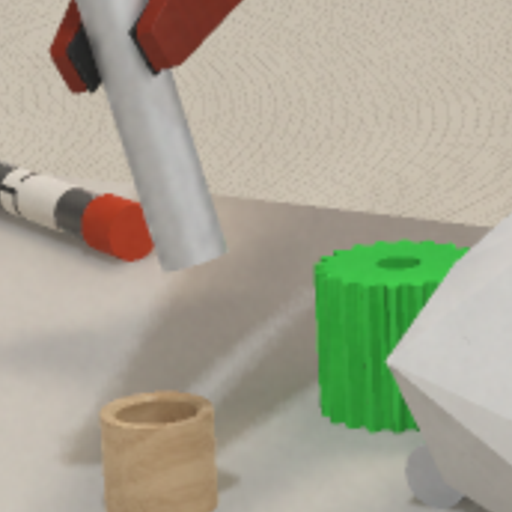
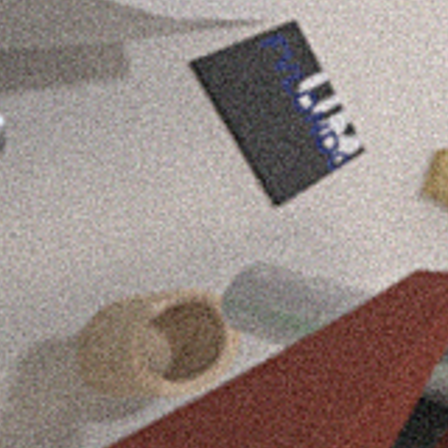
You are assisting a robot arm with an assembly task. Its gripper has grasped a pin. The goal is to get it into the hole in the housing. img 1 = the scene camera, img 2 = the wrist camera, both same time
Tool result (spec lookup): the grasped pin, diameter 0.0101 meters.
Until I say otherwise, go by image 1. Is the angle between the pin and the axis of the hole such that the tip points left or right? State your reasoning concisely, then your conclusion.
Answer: Tip at (195, 261)
30 mm back along its center line: (132, 64)
If it were straight, that would be at (184, 59)
The difference has a component of 51.7 px left
At about 7.0 px/mm, that's 51.7 / 7.0 = 7.4 mm
Its rear end leans asin(7.4 / 30) = 14° that way, so its tip points right
Answer: Right
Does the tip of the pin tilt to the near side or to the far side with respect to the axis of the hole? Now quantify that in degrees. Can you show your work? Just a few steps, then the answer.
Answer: If it were straight, the pin would be seen about 74° from end-on
It's seen about 84° from end-on
Its rear end leans 84 - 74 = 10° to the far side, so its tip points to the near side
Answer: 10° to the near side
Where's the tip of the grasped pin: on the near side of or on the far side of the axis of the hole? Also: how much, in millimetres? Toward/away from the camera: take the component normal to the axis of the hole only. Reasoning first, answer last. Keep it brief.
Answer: Image 1: tip at (195, 261), hole at (156, 409)
Image 2: tip at (255, 296), hole at (188, 341)
Let g be the gap along the axis, d the offset away from image 1's camera, and s the offset to the right in image 1
s ≈ 6.8 mm
In image 1 it looks 21.1 mm out along the axis: 0.95 g + 0.31 d = 21.1
In image 2 it looks -5.5 mm across the axis (down is positive): 0.77 d - 0.64 s = -5.5
Solving: g = 22.7 mm, d = -1.5 mm
Answer: 1.5 mm to the near side
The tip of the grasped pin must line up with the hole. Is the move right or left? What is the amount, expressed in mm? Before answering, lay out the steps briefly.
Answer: Tip at (195, 261), hole at (156, 409)
Gap along the axis ≈ 22.7 mm
Pushed straight in, it lands at (203, 409)
Its miss has a component of 46.8 px right
Scale that way ≈ 6.85 px/mm
Offset = 46.8 / 6.85 = 6.8 mm
Answer: 6.8 mm left
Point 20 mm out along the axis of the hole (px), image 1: (149, 278)
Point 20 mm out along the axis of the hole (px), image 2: (270, 334)
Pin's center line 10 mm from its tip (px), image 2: (305, 312)
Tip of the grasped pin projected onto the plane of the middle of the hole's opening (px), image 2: (162, 306)
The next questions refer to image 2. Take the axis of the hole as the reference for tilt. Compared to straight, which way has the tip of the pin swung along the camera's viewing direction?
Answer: Toward the camera
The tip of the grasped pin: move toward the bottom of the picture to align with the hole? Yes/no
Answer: Yes
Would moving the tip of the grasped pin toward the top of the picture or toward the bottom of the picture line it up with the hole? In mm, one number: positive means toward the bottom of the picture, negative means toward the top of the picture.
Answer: 5.6
